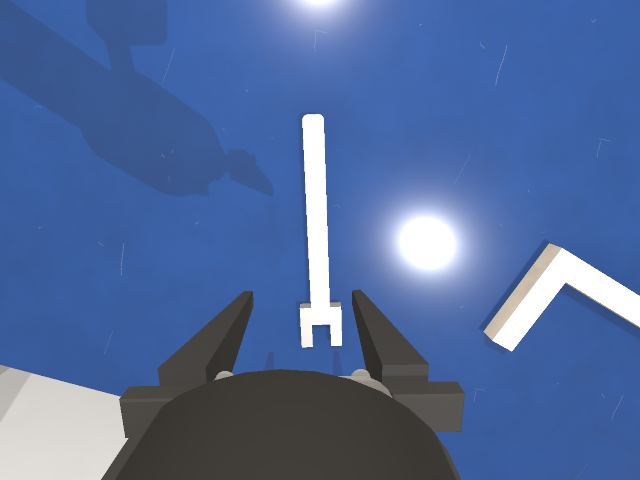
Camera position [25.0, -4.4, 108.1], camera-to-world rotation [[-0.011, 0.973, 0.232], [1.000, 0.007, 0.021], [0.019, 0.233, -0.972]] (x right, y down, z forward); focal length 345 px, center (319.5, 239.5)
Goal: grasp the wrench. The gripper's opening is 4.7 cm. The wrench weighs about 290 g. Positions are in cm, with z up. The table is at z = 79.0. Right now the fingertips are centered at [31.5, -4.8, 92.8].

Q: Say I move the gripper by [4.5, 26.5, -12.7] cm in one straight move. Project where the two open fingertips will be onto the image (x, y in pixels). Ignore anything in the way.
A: [582, 289] and [634, 288]

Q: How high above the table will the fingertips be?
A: 1.1 cm

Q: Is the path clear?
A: No.

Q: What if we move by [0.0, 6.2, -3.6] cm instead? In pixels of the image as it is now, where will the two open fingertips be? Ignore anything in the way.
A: [371, 273] and [451, 272]

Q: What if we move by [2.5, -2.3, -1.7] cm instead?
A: [217, 328] and [305, 327]

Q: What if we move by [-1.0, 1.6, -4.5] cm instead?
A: [293, 253] and [371, 252]

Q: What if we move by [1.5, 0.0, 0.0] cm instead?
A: [253, 326] and [350, 325]
